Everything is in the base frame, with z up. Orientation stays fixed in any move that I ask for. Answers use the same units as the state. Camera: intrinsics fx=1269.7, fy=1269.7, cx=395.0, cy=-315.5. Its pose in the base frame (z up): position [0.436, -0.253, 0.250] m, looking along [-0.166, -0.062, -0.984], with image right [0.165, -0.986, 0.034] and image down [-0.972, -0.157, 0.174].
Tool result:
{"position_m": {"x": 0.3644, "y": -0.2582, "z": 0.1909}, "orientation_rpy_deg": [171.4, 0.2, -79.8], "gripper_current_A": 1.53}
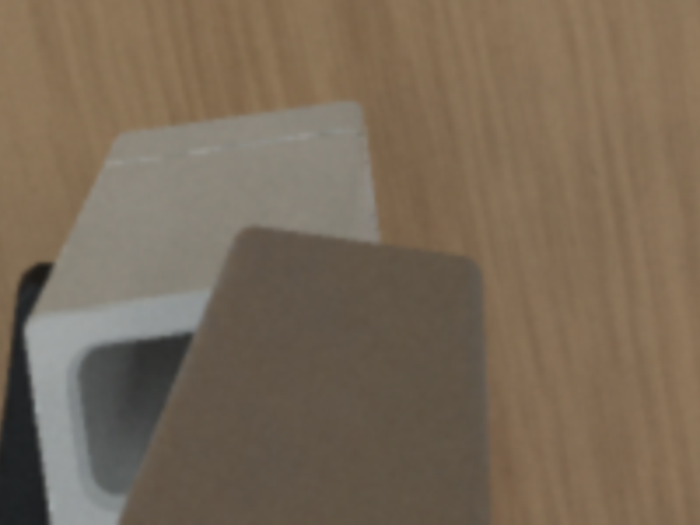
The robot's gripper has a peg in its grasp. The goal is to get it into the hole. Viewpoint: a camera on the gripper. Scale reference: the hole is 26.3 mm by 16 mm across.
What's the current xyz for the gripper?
{"x": 0.3644, "y": -0.2582, "z": 0.1909}
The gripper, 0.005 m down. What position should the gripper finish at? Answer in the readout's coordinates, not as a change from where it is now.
{"x": 0.3644, "y": -0.2582, "z": 0.1859}
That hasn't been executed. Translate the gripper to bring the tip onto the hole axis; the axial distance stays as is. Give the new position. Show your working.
Now at {"x": 0.3644, "y": -0.2582, "z": 0.1909}
Move by {"x": -0.0152, "y": 0.0122, "z": 0.0020}
x: 0.3644 - 0.0152 = 0.3492
y: -0.2582 + 0.0122 = -0.2460
z: 0.1909 + 0.0020 = 0.1929
=> {"x": 0.3492, "y": -0.2460, "z": 0.1929}
